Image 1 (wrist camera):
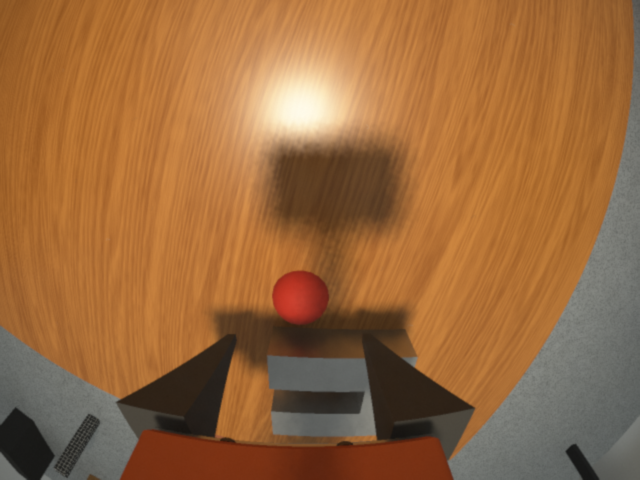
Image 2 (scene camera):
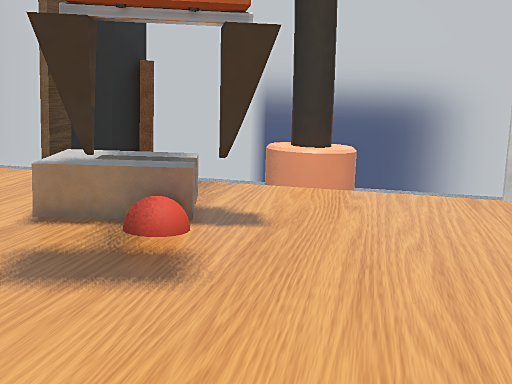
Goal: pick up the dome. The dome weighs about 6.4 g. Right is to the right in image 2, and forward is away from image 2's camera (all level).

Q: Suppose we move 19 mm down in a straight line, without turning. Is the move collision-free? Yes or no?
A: Yes
